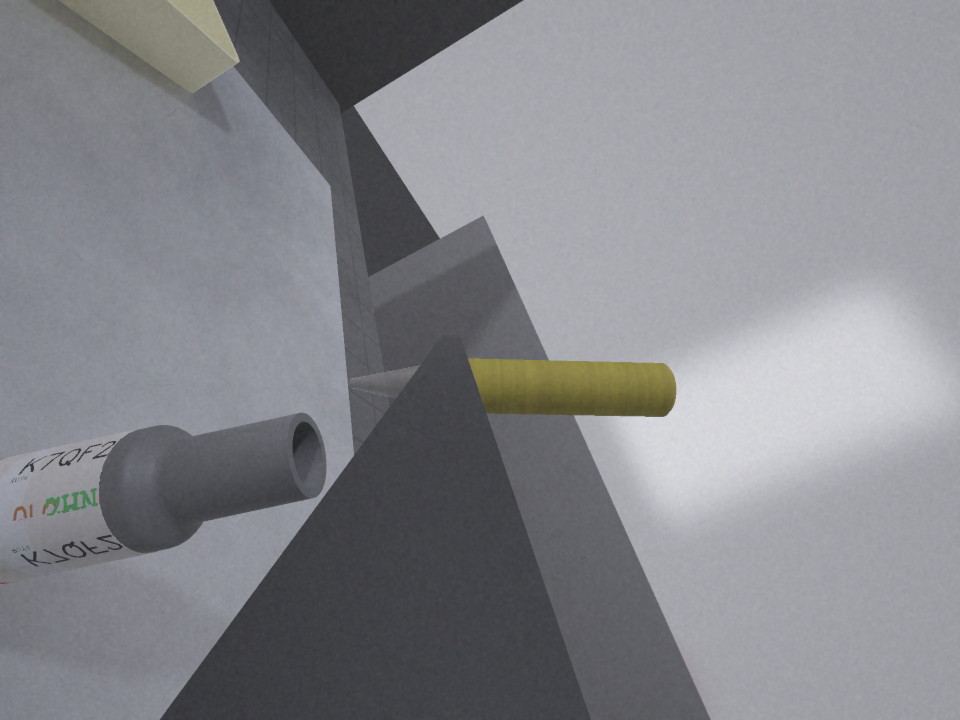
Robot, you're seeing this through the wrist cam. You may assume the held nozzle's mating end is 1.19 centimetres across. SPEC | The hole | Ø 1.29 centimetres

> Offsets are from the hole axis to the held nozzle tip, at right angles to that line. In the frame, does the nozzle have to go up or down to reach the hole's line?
It has to go down in the frame.
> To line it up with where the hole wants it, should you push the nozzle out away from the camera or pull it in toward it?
Pull in
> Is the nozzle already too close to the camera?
No
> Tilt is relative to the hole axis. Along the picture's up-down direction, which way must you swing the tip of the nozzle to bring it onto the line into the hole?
Downward
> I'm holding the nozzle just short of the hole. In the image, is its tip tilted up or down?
Up
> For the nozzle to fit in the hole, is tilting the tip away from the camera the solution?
Yes
